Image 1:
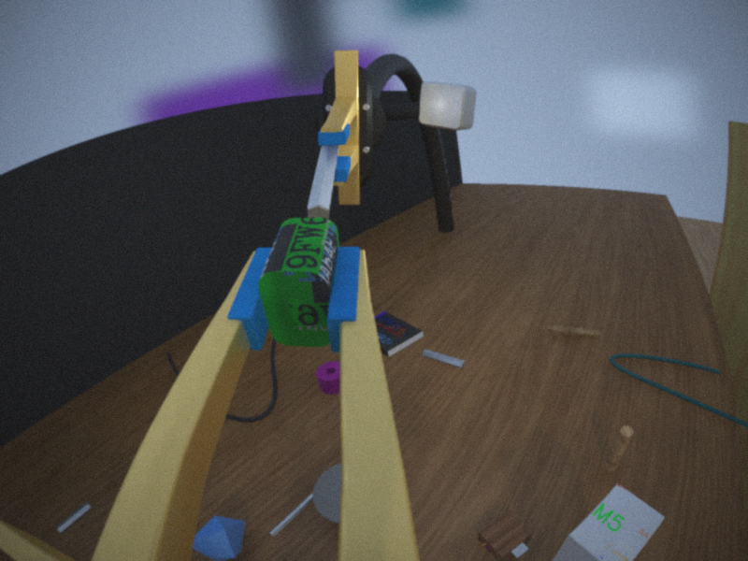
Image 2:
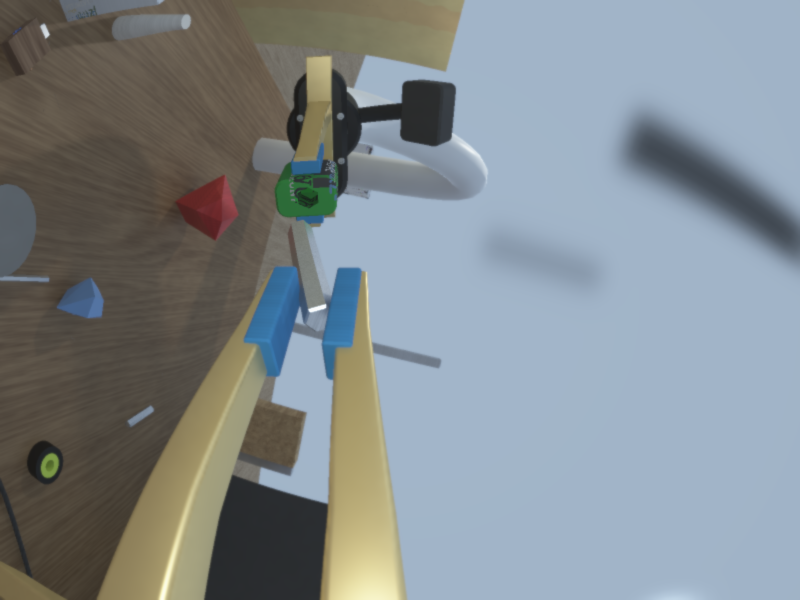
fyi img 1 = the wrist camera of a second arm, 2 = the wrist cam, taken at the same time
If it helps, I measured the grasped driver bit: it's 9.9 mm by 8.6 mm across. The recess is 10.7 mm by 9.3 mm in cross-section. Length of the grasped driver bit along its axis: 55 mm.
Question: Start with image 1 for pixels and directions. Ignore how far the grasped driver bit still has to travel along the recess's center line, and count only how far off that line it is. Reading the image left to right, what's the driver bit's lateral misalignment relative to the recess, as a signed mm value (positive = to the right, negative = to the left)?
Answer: -1.5 mm

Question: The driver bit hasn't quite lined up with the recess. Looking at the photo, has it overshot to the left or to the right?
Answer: It has overshot to the left.

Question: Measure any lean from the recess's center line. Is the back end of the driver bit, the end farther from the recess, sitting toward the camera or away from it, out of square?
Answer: Toward the camera

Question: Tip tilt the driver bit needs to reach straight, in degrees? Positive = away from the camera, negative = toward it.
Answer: -10.9°

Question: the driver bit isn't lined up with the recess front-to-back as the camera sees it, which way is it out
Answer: back, away from the camera

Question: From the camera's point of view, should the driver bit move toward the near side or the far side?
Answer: Toward the near side.

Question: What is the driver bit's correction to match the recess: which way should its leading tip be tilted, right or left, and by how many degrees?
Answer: Left, 3.7 degrees
